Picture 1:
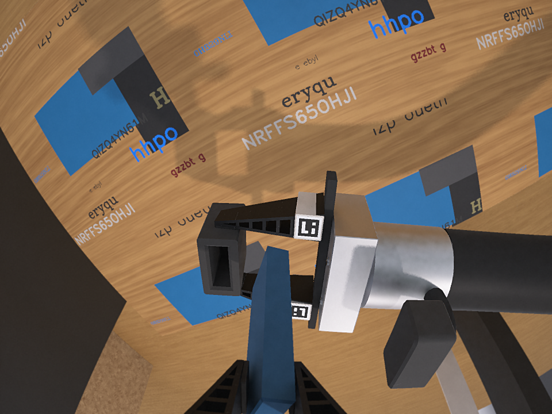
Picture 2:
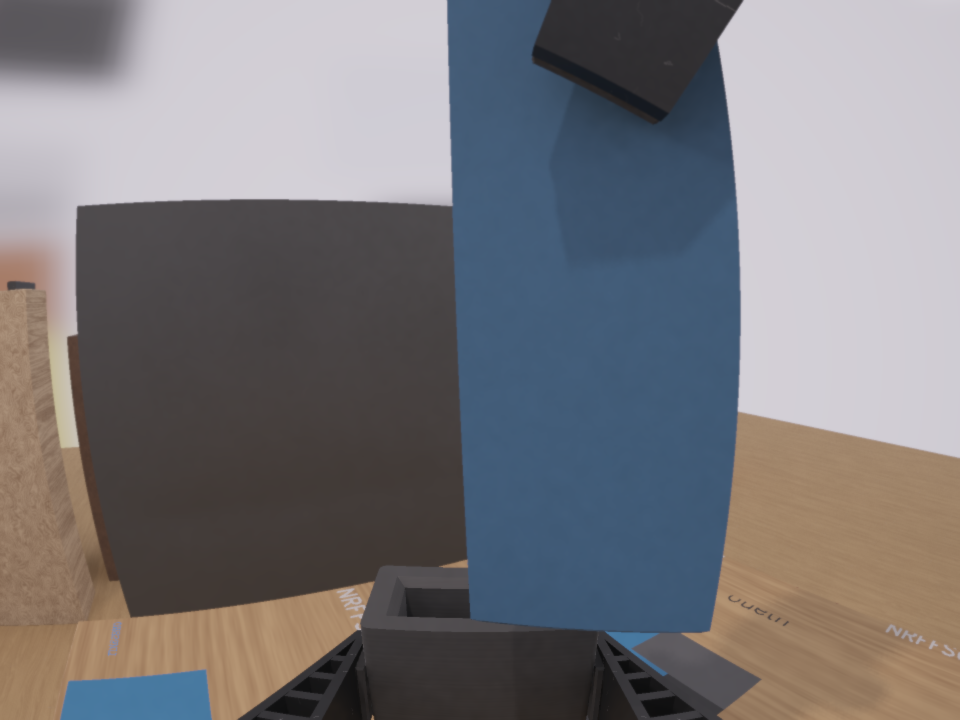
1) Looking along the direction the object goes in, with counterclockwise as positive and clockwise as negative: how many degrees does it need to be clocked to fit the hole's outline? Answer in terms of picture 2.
15°
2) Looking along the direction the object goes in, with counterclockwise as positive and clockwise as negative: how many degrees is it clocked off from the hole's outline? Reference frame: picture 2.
-15°
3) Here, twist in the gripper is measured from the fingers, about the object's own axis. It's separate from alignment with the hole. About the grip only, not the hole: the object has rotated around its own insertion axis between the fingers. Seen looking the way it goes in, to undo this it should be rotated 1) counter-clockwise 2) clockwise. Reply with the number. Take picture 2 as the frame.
1
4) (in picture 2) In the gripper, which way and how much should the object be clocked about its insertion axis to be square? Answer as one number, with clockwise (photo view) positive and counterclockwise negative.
-15°
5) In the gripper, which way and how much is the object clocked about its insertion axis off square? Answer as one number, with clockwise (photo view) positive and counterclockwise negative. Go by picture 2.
15°
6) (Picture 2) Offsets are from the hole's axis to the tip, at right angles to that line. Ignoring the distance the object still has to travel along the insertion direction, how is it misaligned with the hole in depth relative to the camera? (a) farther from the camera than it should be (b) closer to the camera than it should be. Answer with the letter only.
b
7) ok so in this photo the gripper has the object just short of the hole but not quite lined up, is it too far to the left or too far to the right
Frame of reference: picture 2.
too far to the right
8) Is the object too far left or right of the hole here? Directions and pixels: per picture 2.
right
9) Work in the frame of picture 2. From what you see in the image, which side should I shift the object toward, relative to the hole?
The left
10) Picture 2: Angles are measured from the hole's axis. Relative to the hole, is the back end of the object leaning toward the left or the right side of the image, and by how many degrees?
Toward the left side, 2 degrees
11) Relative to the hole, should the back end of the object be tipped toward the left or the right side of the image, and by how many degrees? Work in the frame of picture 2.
Toward the right side, 2 degrees
